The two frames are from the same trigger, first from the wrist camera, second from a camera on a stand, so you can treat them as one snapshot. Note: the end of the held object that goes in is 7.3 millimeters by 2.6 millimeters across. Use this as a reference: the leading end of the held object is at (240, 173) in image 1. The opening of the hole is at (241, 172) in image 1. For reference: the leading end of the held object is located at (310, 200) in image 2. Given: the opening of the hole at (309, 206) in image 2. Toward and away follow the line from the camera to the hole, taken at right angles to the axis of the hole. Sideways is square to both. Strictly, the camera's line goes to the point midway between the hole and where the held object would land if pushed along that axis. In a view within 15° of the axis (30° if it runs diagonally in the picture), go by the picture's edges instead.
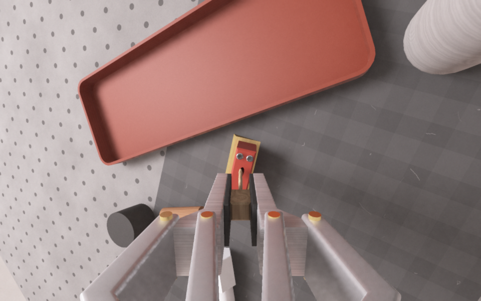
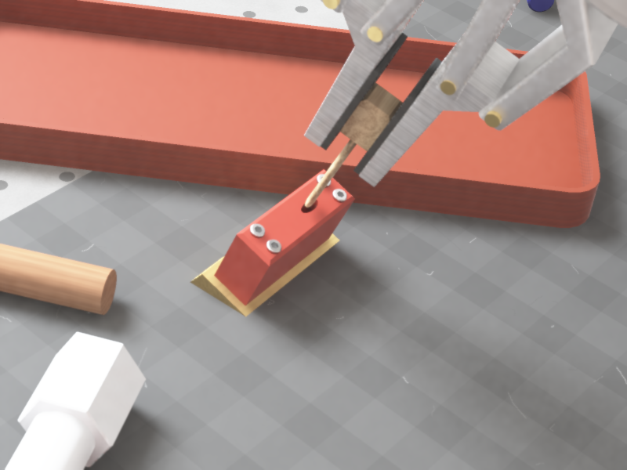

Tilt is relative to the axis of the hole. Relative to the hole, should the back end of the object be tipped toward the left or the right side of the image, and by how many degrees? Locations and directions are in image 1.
Toward the left side, 3 degrees
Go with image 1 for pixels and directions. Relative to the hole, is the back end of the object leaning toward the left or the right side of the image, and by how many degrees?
Toward the right side, 3 degrees
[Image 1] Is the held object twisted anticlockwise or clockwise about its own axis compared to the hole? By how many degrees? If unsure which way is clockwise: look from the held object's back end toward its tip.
12 degrees anticlockwise
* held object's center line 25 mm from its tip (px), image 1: (240, 187)
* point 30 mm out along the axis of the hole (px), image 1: (239, 188)
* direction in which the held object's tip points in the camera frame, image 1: [0.00, -0.26, 0.97]
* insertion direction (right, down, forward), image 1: [0.05, -0.24, 0.97]
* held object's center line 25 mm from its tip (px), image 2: (341, 158)
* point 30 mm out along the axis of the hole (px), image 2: (343, 151)
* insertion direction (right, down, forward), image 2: [-0.35, 0.55, 0.76]
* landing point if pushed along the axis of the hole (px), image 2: (308, 204)
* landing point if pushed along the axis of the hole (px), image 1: (240, 172)
